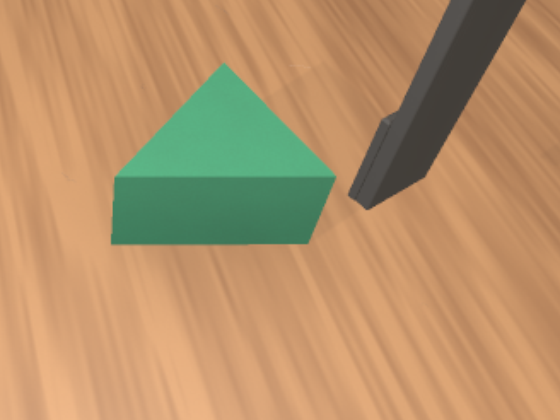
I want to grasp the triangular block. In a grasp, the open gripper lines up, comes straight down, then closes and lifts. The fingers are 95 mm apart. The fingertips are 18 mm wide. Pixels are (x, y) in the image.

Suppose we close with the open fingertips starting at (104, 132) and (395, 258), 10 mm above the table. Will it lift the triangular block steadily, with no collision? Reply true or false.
true
